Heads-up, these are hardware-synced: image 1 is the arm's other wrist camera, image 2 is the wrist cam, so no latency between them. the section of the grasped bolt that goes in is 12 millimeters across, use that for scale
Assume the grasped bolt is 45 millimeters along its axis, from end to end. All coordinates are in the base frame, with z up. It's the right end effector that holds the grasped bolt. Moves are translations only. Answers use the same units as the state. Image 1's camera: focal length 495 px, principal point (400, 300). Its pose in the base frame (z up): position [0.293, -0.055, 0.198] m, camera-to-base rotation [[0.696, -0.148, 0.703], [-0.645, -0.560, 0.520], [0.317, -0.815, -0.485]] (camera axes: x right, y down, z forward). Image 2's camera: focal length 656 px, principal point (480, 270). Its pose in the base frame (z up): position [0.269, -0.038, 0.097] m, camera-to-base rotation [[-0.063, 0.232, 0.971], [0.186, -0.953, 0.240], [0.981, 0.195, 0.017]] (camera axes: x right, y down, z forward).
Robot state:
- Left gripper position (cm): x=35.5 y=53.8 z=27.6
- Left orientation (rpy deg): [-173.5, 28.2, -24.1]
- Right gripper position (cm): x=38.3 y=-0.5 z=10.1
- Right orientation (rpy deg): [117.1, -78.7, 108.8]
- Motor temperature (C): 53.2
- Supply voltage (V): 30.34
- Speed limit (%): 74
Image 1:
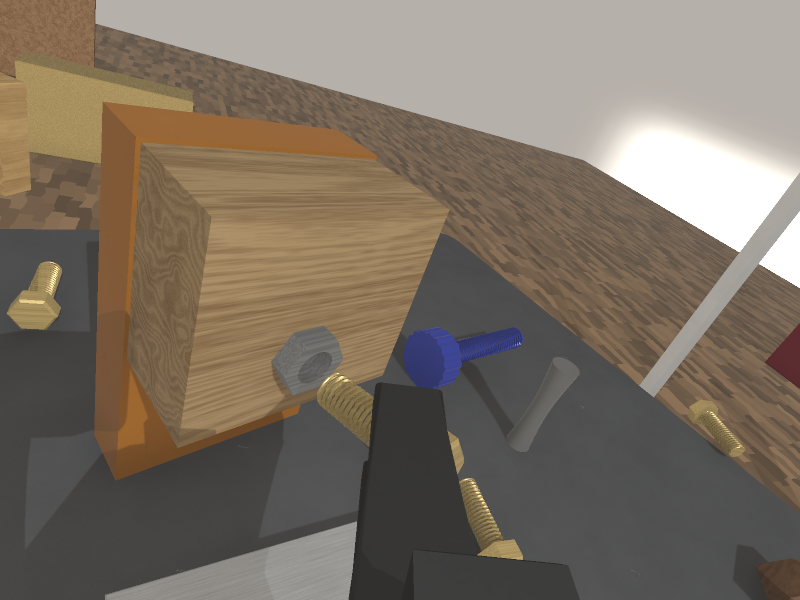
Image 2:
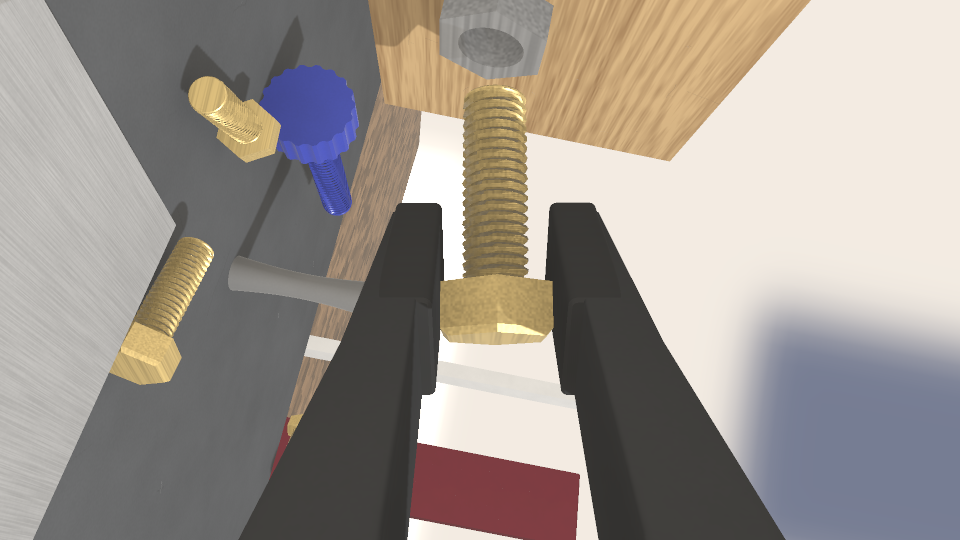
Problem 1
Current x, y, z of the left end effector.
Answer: x=35.5 y=53.8 z=27.6

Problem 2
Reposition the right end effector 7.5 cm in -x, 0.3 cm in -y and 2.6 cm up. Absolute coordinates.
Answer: x=30.8 y=-0.8 z=12.7

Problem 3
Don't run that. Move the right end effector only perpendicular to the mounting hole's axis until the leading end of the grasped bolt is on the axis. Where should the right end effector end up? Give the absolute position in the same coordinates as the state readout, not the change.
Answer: x=38.6 y=-0.5 z=9.8
